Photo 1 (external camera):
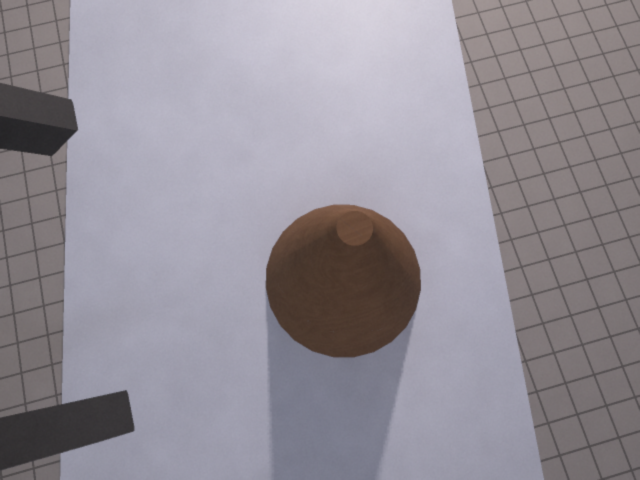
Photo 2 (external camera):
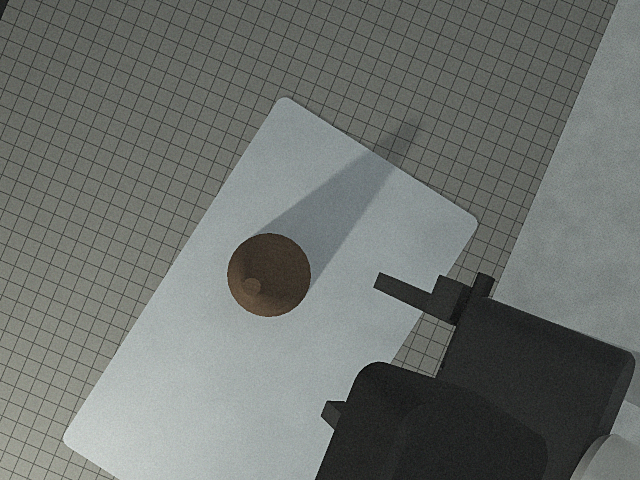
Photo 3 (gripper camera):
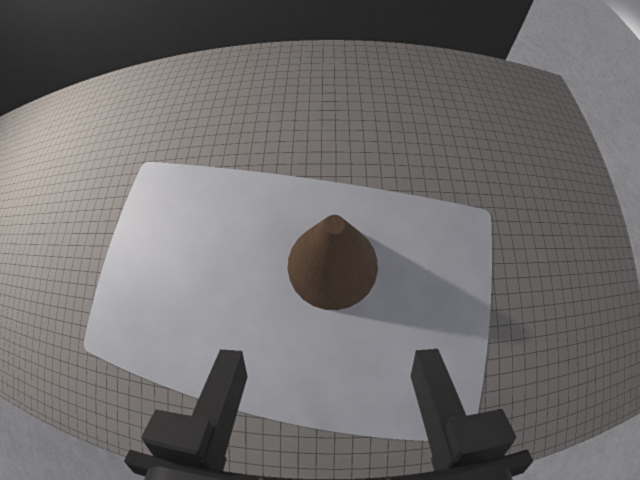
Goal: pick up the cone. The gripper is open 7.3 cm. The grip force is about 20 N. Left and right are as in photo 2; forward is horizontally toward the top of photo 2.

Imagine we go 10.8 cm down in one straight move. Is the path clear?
Yes.
